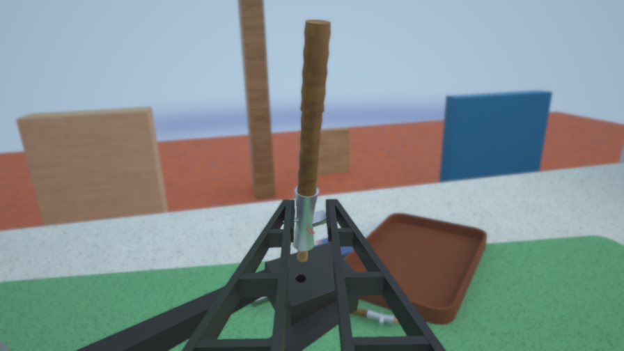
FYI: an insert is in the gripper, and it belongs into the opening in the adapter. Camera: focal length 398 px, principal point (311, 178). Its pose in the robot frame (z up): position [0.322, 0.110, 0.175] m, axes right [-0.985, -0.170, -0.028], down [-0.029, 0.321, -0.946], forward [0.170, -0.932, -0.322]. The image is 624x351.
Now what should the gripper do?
It's lined up and straight, so push it straight in.

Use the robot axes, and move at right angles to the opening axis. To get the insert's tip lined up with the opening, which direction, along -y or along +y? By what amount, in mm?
0.0 mm

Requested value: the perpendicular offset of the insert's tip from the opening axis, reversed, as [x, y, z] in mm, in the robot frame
[0.0, 0.0, 0.0]

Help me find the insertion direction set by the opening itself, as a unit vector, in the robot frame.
[0.12, -0.19, -0.97]
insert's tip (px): (302, 258)
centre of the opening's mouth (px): (300, 278)
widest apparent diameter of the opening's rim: 11 px
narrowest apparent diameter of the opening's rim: 8 px
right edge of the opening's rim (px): (306, 278)
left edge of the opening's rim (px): (295, 277)
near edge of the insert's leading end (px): (301, 262)
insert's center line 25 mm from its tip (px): (306, 197)
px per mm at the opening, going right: 2.8
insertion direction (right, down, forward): [-0.06, 0.86, 0.51]
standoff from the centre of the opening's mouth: 9.2 mm
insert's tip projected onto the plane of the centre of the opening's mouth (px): (300, 278)
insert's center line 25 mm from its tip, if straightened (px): (306, 197)
